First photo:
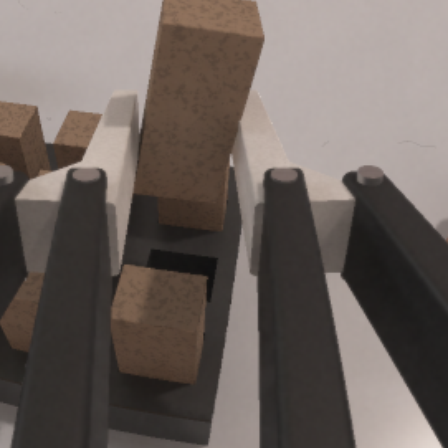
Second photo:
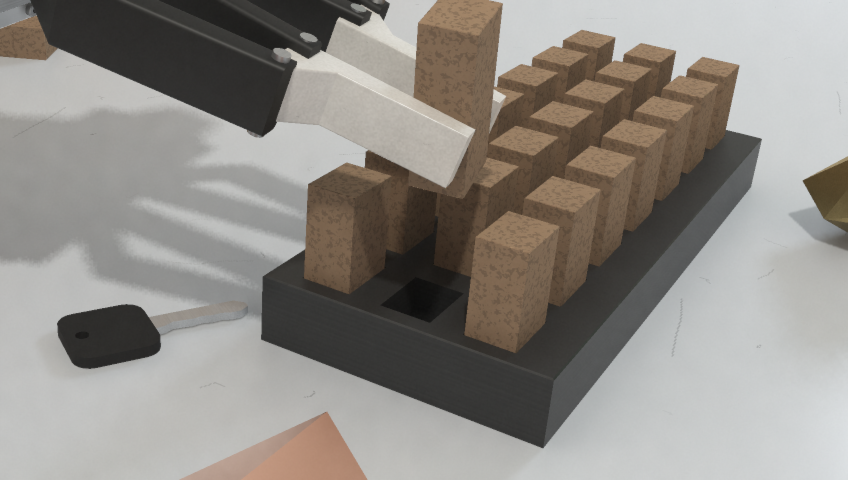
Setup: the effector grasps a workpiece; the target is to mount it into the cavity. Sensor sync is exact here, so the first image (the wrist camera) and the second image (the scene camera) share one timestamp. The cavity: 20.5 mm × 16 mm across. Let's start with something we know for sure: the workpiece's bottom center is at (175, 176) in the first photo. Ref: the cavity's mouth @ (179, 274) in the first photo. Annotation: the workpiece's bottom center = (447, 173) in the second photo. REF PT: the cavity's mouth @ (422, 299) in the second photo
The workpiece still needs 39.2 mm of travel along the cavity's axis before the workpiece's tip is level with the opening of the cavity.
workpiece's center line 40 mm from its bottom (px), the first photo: (206, 40)
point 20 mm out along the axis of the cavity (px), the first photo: (179, 234)
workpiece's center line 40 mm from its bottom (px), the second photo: (459, 38)
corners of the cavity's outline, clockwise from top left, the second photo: (380, 305), (415, 277), (463, 293), (429, 322)
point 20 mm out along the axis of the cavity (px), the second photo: (428, 236)
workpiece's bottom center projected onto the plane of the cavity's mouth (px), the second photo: (435, 300)
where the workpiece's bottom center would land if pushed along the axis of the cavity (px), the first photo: (176, 265)
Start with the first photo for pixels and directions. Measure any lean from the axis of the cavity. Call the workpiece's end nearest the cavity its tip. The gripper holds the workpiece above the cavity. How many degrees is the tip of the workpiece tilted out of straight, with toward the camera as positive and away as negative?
+2°
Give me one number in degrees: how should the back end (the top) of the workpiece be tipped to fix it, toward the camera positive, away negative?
+2°
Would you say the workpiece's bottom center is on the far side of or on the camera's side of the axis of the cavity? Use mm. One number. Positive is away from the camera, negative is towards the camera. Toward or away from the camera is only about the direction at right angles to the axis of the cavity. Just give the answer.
3
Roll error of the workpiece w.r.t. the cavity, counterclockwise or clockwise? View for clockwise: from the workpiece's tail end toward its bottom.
counterclockwise
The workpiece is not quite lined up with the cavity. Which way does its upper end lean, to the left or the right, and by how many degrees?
To the right, 10°
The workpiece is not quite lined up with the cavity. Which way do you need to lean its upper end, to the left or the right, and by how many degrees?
To the left, 10°
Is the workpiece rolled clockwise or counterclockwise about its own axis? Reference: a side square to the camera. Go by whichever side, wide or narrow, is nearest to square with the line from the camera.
counterclockwise
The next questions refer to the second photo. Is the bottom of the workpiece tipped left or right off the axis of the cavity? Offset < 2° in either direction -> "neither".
neither
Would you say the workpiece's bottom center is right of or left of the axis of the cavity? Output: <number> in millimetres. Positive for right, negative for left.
4
